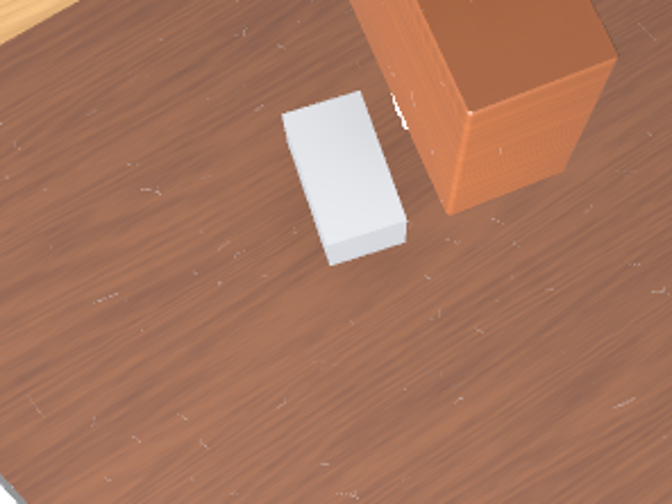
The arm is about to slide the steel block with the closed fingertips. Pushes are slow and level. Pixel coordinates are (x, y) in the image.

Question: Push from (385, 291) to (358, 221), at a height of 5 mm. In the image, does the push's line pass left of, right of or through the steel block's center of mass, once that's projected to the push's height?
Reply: Through it

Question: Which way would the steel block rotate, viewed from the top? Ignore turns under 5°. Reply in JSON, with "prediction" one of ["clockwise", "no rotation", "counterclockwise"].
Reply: {"prediction": "no rotation"}
